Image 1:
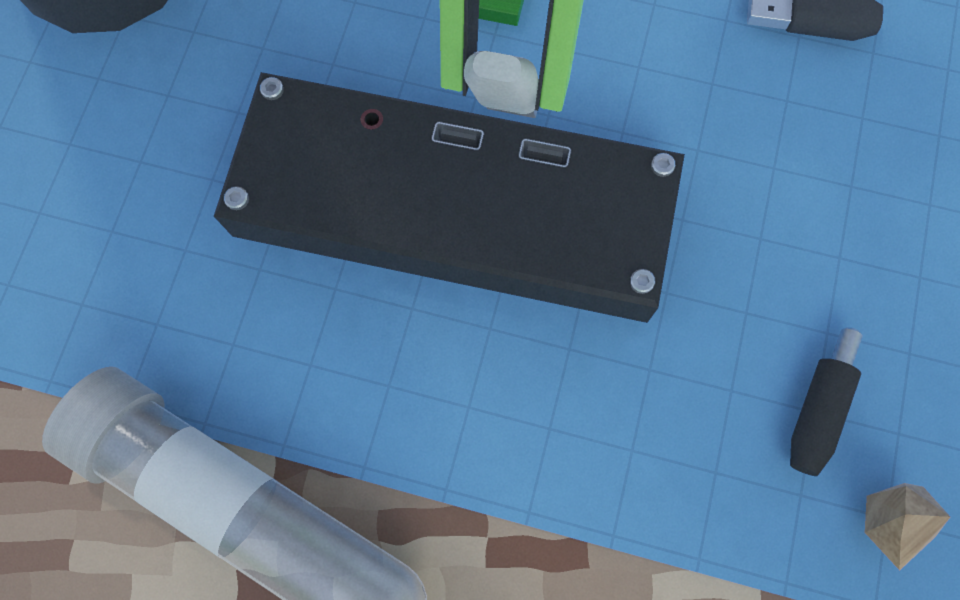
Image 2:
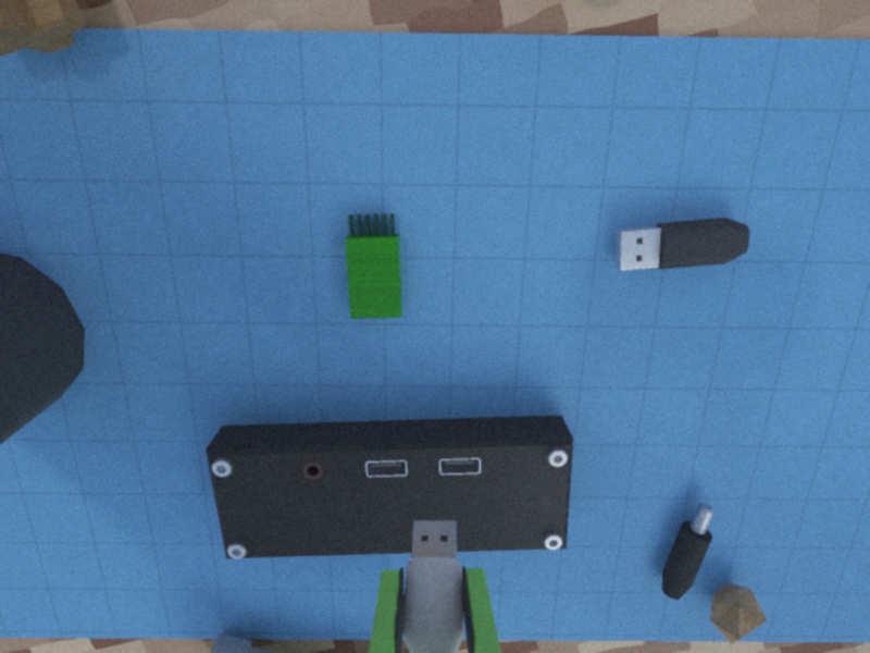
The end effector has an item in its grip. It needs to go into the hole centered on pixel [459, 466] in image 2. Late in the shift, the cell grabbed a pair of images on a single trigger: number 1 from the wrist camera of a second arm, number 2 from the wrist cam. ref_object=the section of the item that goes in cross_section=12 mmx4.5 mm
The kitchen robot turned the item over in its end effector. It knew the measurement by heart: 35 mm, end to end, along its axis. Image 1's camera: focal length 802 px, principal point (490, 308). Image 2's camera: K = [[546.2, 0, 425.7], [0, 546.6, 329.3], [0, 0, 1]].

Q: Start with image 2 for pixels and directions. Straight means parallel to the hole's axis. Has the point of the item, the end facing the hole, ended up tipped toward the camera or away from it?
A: Toward the camera
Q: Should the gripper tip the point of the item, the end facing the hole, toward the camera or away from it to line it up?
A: Away from it
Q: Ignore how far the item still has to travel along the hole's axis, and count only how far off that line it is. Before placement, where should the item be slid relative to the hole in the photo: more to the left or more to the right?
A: It should be slid more to the right.
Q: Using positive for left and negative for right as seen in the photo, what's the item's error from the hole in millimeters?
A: +8.8 mm
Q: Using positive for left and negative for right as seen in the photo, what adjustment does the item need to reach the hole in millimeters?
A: -8.8 mm
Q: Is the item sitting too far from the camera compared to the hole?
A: Yes
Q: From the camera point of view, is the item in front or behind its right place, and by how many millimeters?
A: Behind, 1.5 mm
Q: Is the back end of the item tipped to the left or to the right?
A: left
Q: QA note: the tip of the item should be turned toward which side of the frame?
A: Left
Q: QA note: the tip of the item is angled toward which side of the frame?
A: Right
